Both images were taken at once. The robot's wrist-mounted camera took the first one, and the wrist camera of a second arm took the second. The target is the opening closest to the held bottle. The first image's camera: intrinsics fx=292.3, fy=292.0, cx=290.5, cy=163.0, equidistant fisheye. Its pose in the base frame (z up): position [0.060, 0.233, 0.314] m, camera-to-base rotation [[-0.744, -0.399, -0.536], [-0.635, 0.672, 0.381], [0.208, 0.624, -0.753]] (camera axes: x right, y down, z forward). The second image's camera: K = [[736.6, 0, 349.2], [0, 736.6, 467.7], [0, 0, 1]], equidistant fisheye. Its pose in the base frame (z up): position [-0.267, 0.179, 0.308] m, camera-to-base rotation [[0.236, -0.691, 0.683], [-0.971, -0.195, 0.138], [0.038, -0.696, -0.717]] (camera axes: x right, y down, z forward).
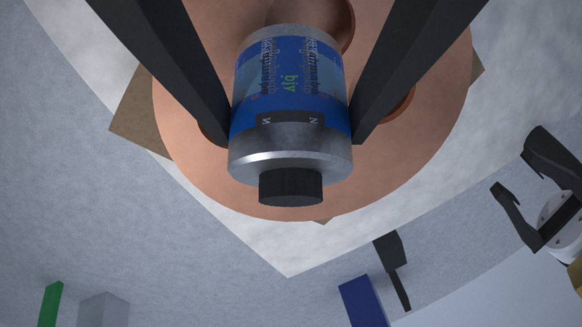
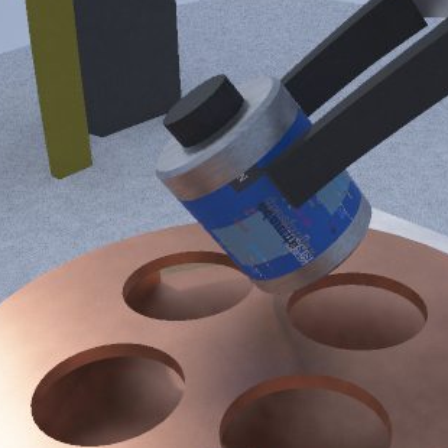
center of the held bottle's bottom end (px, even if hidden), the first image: [289, 57]
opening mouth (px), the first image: [311, 27]
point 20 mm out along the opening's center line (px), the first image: [321, 34]
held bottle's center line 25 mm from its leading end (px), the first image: [289, 93]
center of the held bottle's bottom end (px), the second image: [313, 245]
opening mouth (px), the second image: [357, 308]
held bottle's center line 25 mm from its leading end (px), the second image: [279, 203]
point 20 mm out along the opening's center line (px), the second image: [359, 268]
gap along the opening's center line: 24 mm
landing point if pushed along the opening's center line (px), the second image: [313, 292]
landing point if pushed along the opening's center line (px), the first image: [281, 45]
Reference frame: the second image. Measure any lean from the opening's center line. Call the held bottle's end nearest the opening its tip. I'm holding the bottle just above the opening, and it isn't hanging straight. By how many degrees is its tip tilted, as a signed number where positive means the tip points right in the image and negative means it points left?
34°
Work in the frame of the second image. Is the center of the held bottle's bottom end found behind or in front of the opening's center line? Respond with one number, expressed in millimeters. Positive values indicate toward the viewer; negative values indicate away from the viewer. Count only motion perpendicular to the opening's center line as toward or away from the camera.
-12
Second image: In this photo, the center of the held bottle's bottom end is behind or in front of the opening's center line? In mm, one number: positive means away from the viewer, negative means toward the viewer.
12
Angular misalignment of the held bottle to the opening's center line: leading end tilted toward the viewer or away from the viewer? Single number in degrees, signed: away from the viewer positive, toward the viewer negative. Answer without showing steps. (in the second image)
7
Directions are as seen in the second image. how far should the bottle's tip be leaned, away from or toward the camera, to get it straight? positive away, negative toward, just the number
-7°
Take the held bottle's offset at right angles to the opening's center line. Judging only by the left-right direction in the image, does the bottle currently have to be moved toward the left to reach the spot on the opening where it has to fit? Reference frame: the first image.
No
